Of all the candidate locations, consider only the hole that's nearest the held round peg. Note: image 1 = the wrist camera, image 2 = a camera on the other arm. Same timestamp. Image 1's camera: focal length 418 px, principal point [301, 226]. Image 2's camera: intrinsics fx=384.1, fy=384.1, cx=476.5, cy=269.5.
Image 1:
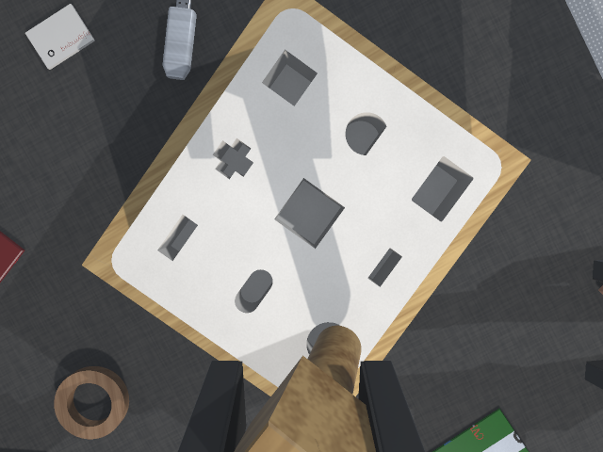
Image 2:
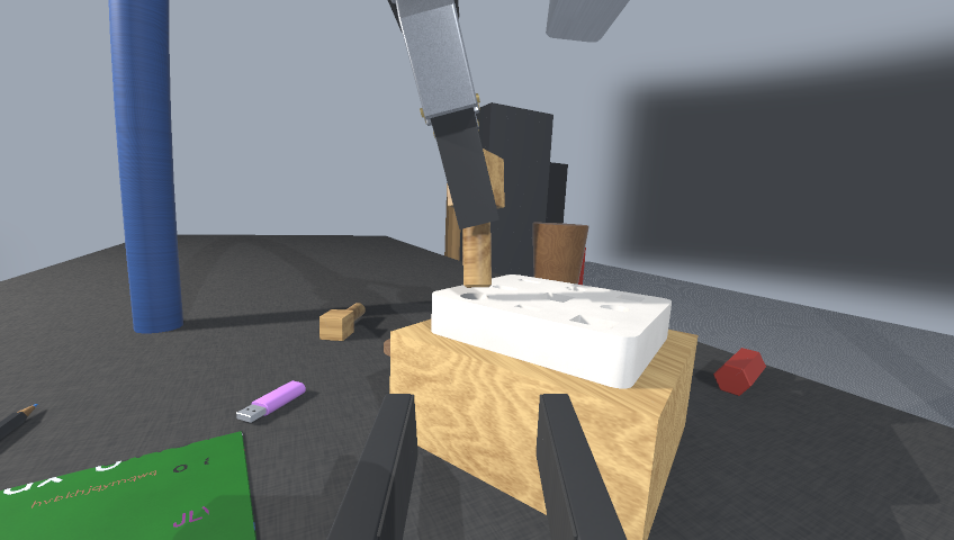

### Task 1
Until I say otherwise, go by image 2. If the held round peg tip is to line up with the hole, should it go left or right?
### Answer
Left
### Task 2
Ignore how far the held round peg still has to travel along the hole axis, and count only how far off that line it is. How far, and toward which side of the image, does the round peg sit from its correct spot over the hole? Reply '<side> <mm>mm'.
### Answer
right 1.6mm
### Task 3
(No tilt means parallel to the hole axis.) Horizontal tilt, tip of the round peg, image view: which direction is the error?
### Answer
Right
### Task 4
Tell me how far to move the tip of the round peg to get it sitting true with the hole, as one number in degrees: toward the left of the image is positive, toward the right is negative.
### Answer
3°
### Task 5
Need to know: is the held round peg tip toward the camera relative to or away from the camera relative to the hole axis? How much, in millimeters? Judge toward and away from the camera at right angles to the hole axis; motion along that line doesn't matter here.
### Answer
Toward, 3.4 mm
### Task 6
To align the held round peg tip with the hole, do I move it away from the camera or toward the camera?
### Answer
Away
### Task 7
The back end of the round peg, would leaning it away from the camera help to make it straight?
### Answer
No
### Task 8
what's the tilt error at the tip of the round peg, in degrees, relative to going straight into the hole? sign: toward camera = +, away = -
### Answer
+13°
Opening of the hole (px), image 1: [328, 344]
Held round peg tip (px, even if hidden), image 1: [339, 345]
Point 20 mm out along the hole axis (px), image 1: [332, 364]
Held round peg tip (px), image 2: [477, 287]
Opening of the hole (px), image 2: [474, 296]
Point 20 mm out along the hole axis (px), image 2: [475, 264]
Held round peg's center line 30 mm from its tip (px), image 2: [476, 237]
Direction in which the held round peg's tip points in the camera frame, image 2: [0.01, 1.00, -0.06]
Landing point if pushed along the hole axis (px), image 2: [477, 297]
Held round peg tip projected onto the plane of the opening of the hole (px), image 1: [337, 340]
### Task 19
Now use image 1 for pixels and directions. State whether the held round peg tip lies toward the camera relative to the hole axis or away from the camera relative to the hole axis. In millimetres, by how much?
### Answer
Toward, 0.8 mm
